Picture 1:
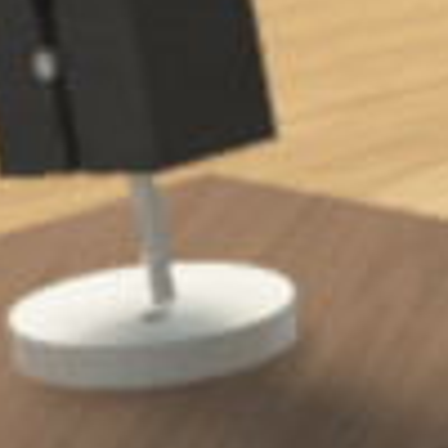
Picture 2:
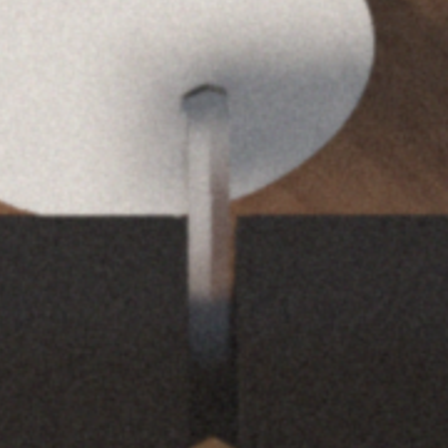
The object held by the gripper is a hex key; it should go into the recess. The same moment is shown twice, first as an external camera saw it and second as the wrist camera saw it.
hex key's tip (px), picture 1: (164, 301)
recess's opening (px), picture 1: (155, 315)
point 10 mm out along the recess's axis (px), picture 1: (148, 240)
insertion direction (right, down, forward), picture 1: [0.06, 0.97, 0.23]
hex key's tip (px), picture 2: (208, 103)
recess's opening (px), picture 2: (205, 102)
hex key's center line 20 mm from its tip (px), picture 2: (210, 311)
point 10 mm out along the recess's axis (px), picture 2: (224, 199)
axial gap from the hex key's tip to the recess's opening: 1.5 mm
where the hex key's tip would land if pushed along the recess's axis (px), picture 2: (205, 89)
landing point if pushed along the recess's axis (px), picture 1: (165, 312)

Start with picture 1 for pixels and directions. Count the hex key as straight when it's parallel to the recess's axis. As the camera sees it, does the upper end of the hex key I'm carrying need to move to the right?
Yes

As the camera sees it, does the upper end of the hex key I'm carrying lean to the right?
No

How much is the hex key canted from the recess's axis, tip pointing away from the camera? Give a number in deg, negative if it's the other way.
-7

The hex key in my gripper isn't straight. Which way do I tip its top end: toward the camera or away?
Toward the camera.

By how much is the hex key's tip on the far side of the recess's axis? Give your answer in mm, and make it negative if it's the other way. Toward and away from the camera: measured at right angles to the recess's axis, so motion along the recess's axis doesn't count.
1.0

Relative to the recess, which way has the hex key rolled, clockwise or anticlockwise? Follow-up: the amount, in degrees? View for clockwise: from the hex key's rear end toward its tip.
1 degree anticlockwise

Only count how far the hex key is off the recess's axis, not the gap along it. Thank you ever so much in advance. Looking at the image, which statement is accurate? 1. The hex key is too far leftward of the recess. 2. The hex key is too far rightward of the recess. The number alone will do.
2

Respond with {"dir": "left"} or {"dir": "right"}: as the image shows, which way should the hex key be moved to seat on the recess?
{"dir": "left"}
